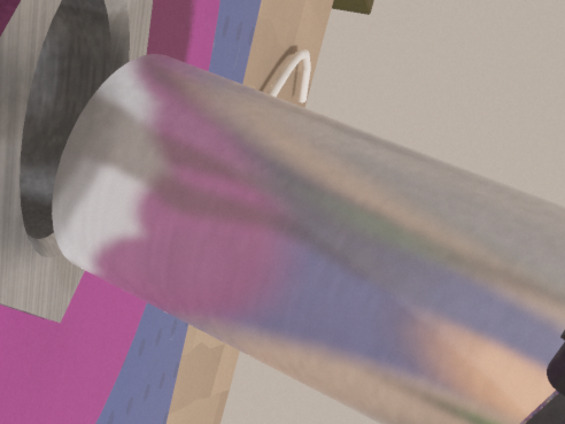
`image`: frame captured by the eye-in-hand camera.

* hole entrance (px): (79, 116)
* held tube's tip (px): (126, 166)
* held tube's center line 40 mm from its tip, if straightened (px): (476, 242)
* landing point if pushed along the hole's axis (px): (83, 156)
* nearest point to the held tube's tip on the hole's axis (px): (123, 126)

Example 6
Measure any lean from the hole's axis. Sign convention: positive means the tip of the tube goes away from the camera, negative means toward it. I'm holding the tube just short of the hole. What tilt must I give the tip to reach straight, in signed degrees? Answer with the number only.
-16

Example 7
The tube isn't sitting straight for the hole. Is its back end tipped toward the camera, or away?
Toward

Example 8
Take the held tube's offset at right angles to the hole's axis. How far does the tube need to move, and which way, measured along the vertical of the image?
4 mm toward the top

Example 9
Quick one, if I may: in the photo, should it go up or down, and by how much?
Up, 4 mm

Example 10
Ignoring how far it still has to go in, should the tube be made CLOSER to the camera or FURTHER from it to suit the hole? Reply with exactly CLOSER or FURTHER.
CLOSER

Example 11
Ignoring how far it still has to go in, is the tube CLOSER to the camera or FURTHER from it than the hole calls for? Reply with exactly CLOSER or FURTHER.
FURTHER

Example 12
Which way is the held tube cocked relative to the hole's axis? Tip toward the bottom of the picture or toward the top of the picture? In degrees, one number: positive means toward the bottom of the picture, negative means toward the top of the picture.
-9

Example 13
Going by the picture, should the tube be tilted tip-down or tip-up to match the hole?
tip-down
